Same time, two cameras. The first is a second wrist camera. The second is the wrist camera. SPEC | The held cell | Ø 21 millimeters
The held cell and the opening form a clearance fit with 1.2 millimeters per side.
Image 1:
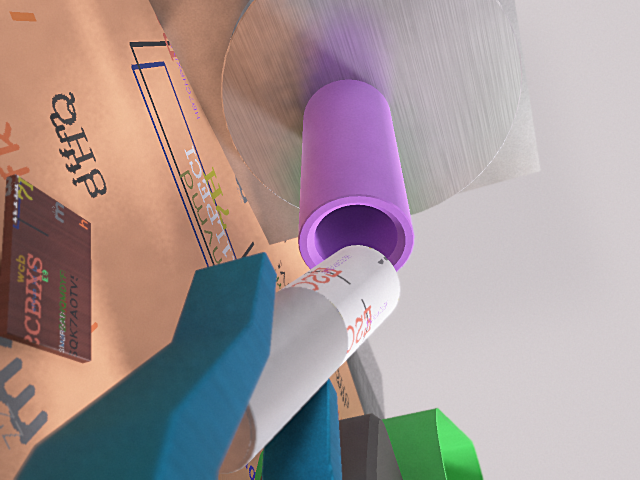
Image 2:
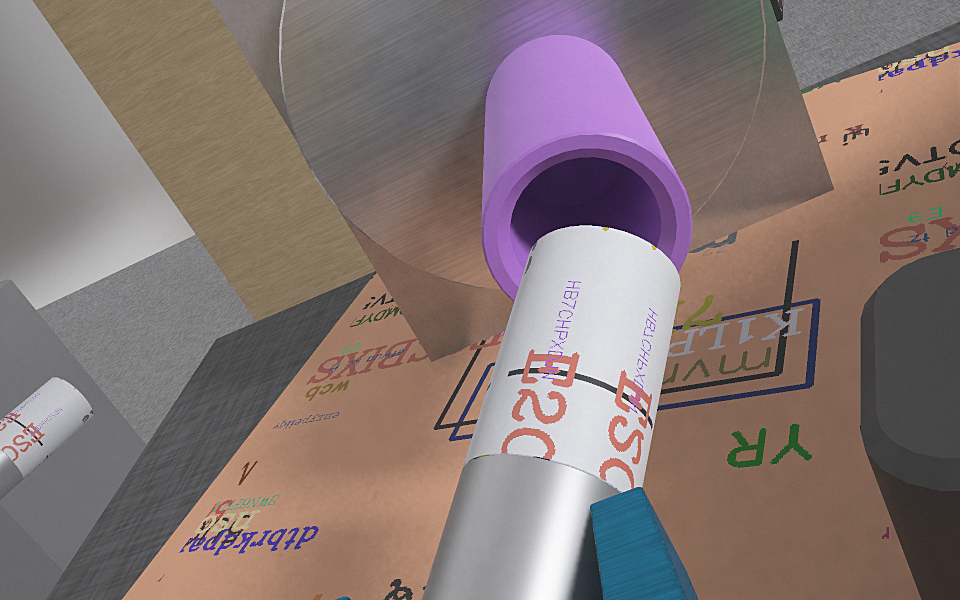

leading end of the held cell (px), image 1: (361, 283)
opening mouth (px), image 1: (356, 243)
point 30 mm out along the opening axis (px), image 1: (361, 320)
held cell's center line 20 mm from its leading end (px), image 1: (329, 311)
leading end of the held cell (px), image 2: (603, 273)
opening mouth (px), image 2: (586, 234)
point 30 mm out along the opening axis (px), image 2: (608, 330)
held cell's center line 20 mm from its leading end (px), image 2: (571, 399)
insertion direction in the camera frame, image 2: [0.01, -0.46, 0.89]
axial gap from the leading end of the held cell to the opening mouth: 15.7 mm
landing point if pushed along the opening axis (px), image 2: (592, 229)
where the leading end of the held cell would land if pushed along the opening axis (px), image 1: (358, 246)

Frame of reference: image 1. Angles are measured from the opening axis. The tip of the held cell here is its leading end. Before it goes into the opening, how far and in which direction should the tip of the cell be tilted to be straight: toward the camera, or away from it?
23° toward the camera

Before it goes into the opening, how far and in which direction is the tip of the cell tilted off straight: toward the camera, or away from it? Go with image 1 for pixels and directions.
23° away from the camera

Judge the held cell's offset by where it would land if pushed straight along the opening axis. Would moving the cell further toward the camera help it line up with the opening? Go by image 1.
Yes

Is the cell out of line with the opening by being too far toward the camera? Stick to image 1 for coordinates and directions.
No

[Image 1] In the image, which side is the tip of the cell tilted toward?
Right

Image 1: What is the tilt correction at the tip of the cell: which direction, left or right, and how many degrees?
Left, 24°

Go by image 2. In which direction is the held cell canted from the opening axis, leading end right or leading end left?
right
